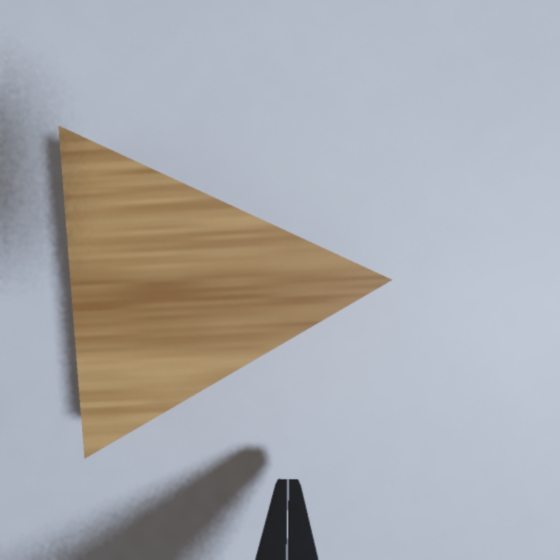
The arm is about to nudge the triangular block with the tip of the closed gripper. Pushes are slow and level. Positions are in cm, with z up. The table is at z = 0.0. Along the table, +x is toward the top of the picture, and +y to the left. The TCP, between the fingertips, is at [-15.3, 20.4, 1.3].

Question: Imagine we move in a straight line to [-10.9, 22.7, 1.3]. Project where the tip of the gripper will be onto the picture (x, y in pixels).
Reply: [189, 300]

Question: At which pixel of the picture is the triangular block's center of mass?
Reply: [187, 286]

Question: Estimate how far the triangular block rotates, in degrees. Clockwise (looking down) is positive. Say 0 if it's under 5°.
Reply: 0
